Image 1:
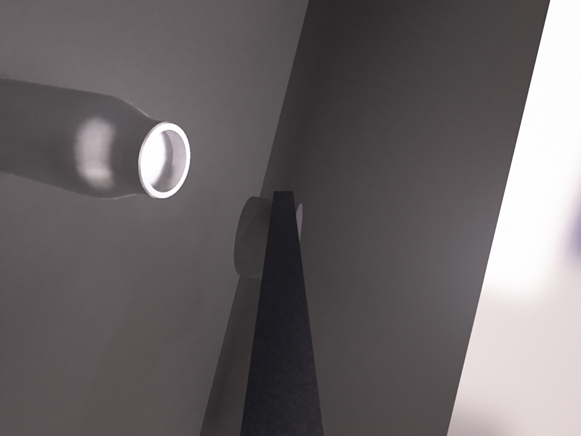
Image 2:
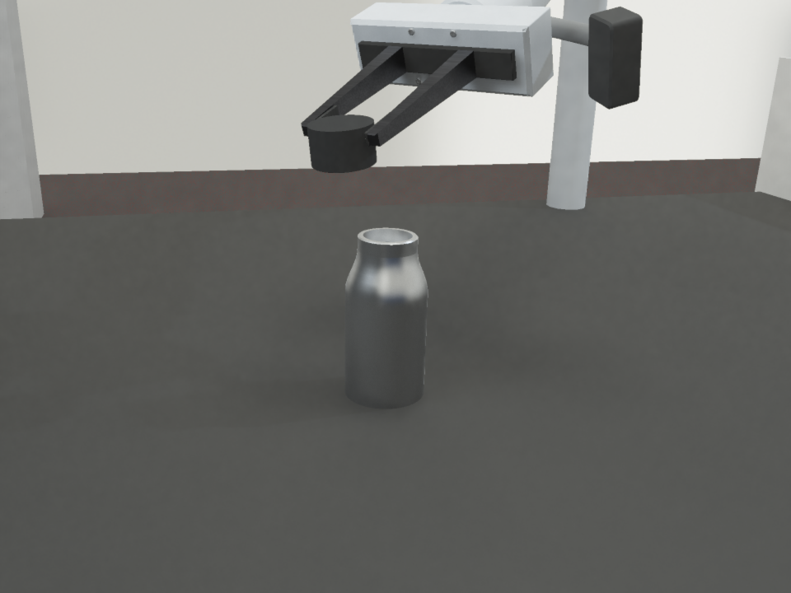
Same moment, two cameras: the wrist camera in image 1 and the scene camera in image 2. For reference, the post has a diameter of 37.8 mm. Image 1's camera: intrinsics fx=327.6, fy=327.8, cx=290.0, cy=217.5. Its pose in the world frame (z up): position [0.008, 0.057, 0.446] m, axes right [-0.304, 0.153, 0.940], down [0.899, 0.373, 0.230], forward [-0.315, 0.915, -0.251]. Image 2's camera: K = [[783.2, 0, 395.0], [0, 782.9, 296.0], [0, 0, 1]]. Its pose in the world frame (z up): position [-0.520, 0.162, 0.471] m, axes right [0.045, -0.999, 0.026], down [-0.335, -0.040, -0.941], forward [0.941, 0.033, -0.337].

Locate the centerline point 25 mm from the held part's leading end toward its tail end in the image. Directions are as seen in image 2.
[340, 123]
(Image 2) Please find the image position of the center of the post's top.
[387, 235]
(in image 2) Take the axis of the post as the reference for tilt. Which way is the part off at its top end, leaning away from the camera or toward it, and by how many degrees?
Toward the camera, 6.6°
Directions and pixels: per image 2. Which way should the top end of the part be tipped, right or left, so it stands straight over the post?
It should be tipped right.
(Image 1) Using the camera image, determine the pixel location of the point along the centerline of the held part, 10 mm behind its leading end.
[265, 238]
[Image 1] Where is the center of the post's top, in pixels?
[167, 161]
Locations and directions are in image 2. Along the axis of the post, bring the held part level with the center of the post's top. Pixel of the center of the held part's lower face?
[344, 226]
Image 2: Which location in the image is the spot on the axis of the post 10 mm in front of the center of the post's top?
[388, 219]
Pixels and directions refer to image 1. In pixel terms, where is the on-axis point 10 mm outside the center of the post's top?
[185, 165]
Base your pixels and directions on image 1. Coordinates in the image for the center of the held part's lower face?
[247, 235]
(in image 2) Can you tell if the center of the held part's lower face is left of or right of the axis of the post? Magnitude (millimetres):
Left, 27.8 mm
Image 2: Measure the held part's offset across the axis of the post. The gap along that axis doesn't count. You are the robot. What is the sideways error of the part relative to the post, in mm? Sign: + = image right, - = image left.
-27.8 mm
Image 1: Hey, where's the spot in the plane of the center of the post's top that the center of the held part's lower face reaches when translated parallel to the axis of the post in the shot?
[180, 217]
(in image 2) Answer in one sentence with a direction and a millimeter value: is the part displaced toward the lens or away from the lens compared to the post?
It is displaced 20.3 mm away from the lens.
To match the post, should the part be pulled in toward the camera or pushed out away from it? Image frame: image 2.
Pulled in
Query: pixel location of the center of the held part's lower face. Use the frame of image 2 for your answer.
[344, 163]
